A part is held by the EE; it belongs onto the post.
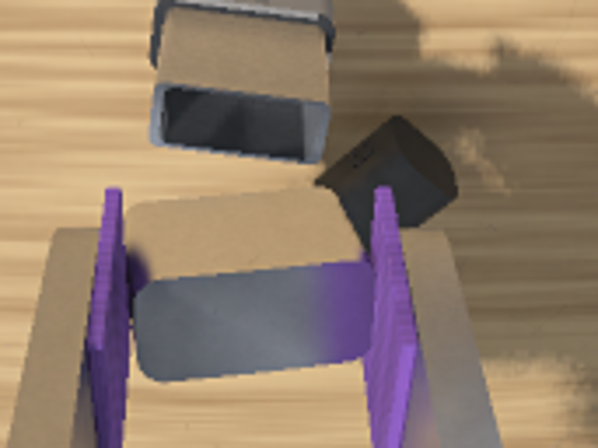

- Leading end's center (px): (231,242)
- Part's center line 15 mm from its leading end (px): (255,315)
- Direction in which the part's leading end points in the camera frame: [-0.16, -0.32, 0.93]
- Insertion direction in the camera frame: [0.02, -0.48, 0.87]
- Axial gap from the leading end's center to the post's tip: 16.1 mm
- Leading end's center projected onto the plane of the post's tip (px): (234,158)
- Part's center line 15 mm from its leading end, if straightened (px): (227,335)

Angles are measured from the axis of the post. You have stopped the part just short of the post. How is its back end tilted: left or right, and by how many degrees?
Right, 10.6°

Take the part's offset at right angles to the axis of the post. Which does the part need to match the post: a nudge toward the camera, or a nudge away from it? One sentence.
It needs a nudge toward the camera.

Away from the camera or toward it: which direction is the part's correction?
Toward the camera.

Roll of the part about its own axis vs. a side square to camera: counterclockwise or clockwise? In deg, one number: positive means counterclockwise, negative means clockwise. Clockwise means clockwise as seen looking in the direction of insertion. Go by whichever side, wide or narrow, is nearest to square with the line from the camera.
-15.2

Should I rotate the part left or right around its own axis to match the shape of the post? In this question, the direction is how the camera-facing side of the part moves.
Right

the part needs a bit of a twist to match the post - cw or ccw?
cw

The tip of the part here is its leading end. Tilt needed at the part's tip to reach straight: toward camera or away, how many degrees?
Toward, 10.1°

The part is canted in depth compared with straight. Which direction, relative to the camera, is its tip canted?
Away from the camera
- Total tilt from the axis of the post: 14.6°
